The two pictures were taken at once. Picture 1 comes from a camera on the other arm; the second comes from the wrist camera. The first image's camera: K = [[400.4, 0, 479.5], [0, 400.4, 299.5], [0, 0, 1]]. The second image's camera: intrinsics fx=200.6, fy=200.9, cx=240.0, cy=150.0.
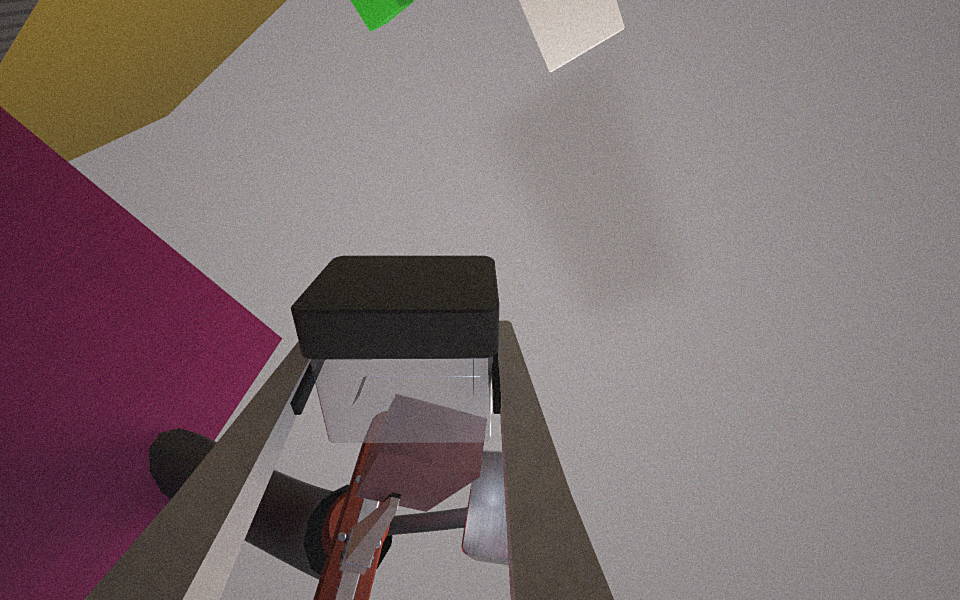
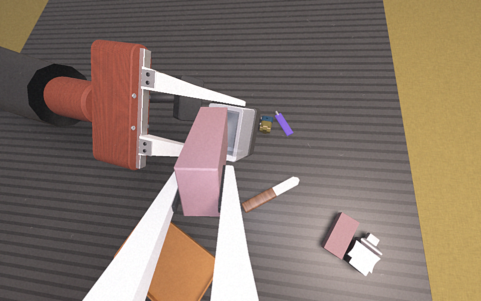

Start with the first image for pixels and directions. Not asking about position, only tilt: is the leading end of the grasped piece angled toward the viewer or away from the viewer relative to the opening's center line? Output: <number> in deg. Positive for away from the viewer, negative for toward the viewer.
-29
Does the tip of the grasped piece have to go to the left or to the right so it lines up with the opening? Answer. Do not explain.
Left
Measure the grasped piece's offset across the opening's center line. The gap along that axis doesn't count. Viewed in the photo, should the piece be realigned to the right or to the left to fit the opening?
Left
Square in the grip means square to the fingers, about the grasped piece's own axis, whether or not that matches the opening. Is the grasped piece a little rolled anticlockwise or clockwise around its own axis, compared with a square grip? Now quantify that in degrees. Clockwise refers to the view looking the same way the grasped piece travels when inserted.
0 degrees
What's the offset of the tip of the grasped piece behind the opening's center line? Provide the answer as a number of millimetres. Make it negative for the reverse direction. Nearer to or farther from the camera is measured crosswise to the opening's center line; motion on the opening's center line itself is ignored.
-1
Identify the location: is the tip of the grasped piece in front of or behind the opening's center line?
In front
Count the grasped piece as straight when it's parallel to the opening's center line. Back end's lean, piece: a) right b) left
b
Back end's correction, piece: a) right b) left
a
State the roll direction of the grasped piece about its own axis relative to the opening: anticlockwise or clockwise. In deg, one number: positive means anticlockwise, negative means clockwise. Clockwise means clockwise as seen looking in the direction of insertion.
4
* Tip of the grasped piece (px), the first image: (437, 433)
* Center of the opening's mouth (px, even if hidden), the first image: (416, 403)
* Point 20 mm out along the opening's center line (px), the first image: (420, 447)
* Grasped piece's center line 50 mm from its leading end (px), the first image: (407, 468)
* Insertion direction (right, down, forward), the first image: [0.00, -0.89, -0.46]
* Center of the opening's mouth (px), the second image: (222, 132)
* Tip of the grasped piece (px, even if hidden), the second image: (215, 126)
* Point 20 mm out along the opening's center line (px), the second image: (210, 134)
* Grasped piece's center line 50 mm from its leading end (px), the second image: (206, 163)
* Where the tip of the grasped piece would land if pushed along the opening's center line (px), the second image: (222, 125)
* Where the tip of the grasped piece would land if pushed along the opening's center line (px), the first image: (435, 403)
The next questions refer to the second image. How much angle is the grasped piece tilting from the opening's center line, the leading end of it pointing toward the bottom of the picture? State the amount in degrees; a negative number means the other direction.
-27
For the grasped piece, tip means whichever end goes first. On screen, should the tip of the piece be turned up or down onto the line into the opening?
down
